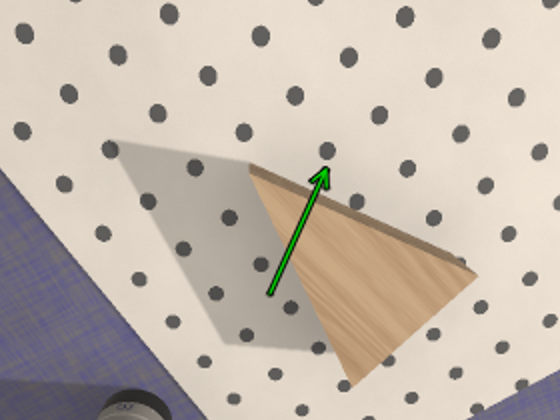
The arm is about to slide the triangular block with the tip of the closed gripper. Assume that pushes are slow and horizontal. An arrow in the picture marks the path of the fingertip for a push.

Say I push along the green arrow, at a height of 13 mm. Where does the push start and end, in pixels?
From (269, 293) to (325, 169)

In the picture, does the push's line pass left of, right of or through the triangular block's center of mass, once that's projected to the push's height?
Left of it

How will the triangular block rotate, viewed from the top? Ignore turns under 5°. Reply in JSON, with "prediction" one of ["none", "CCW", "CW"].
{"prediction": "CW"}
